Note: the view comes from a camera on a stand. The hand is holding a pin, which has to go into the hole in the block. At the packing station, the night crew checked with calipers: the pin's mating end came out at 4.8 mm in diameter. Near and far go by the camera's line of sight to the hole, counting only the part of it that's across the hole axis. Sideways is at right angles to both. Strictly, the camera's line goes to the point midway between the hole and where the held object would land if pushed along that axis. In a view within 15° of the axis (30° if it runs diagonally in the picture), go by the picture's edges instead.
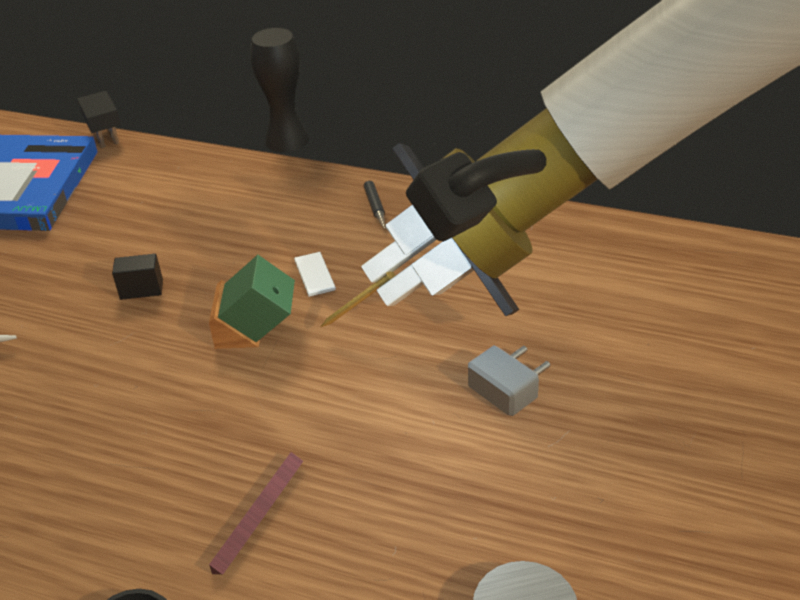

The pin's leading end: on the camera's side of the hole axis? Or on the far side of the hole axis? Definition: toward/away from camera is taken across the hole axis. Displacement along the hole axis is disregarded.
far side
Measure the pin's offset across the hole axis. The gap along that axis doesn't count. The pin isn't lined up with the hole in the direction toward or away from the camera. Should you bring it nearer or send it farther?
Nearer
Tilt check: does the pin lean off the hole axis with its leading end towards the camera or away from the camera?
towards
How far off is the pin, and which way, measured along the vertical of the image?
36.4 mm toward the bottom
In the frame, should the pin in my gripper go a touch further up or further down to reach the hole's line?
up
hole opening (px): (276, 289)
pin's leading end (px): (320, 326)
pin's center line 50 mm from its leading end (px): (379, 284)
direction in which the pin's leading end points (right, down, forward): [-0.76, 0.55, 0.34]
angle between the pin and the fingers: 3°
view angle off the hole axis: 57°
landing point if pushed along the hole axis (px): (319, 328)
